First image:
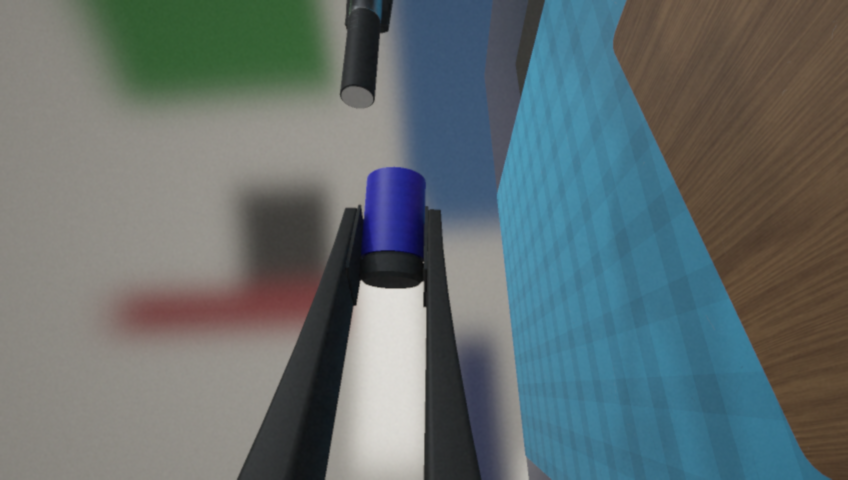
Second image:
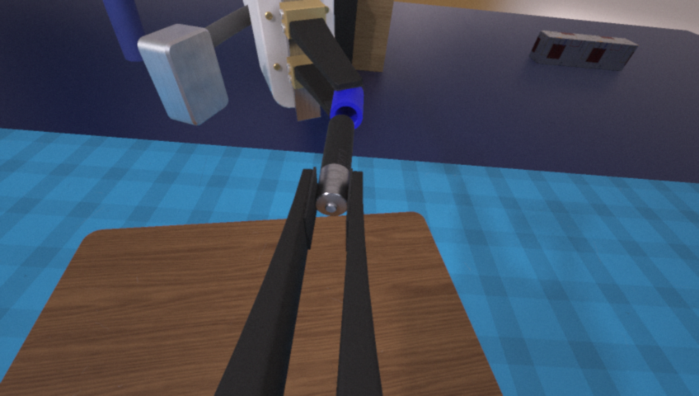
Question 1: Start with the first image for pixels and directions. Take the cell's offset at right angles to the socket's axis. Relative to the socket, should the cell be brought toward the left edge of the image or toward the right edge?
It should be brought toward the right edge.
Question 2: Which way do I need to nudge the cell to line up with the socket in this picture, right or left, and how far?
Right, 12.9 mm
